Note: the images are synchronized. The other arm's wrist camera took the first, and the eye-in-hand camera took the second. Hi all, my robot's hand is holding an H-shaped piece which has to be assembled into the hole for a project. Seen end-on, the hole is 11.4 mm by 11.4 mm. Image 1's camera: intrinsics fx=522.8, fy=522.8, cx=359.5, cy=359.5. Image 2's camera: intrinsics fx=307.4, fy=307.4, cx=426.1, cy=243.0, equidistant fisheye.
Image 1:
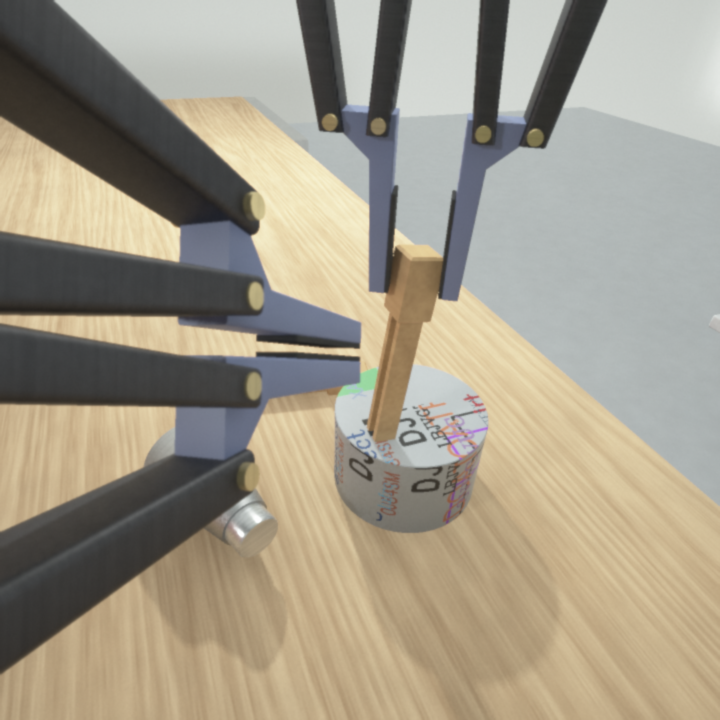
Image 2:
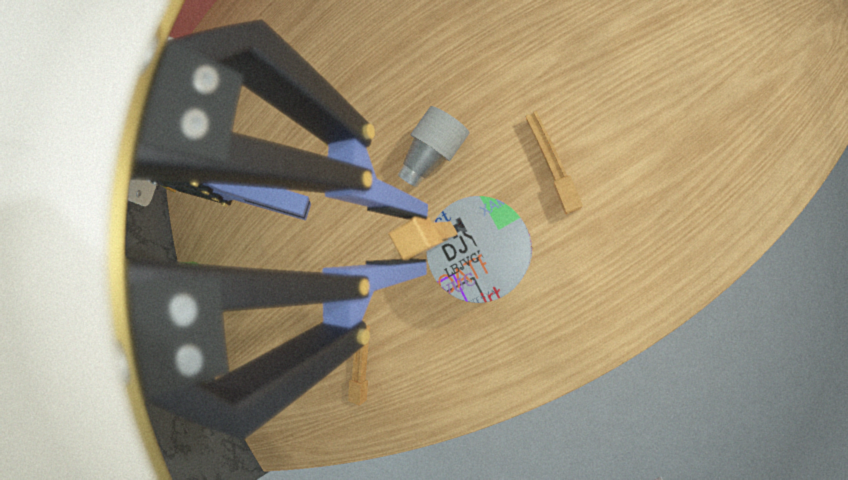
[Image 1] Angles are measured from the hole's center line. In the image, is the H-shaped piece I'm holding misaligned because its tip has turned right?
No
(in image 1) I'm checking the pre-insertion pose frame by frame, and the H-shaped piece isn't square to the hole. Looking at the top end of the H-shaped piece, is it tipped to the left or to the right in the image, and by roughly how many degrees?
To the right, about 6°
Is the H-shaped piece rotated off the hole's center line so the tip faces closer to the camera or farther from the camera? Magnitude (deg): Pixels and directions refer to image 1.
Closer, 5 deg
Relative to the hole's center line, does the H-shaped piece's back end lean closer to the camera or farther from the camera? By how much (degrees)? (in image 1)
Farther, 5 deg
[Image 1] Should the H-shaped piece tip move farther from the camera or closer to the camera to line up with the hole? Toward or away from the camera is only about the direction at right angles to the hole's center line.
Farther
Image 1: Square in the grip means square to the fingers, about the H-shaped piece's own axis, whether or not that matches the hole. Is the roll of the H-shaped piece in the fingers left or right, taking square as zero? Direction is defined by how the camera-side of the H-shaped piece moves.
Right
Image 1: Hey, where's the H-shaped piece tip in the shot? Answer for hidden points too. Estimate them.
x=380, y=433
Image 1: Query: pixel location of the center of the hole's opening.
x=377, y=425
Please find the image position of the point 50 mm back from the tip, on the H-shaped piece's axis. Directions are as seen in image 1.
x=401, y=336
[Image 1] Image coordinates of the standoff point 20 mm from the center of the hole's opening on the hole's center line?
x=379, y=391
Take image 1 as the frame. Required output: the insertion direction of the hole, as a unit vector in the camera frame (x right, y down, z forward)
[-0.04, 0.80, 0.59]
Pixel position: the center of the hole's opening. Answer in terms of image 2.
x=456, y=228
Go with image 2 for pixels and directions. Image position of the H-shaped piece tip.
x=448, y=231
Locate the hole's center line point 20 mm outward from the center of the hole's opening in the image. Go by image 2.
x=448, y=226
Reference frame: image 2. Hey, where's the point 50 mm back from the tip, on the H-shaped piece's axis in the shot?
x=429, y=235
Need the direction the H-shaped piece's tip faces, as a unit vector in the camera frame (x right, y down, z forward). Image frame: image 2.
[0.26, -0.08, 0.96]
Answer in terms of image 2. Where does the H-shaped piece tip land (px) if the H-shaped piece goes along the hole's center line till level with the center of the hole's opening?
x=448, y=231
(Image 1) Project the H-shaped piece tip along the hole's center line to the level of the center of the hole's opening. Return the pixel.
x=380, y=434
